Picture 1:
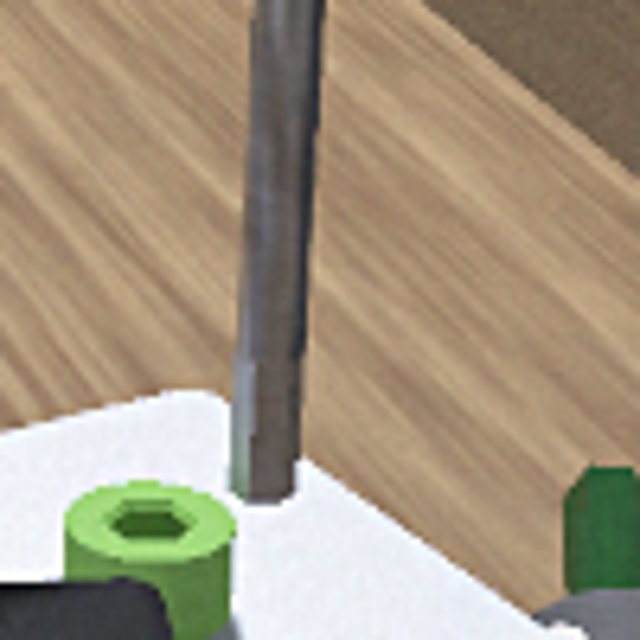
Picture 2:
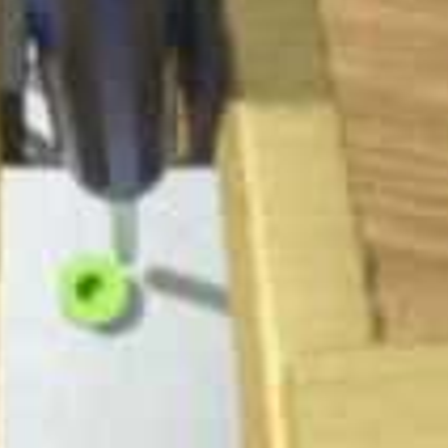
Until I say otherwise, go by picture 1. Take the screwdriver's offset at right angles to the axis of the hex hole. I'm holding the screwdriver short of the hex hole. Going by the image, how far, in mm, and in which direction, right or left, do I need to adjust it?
7.2 mm, left

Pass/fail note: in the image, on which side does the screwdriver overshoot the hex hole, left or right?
Right

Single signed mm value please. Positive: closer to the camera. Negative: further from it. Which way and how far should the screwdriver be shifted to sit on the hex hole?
-1.6

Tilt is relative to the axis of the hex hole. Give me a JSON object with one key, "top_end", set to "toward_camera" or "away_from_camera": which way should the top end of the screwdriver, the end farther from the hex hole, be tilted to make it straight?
{"top_end": "toward_camera"}

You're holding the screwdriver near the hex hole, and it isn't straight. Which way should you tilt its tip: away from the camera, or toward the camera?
away

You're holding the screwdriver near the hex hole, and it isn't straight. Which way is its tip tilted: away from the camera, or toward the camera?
toward
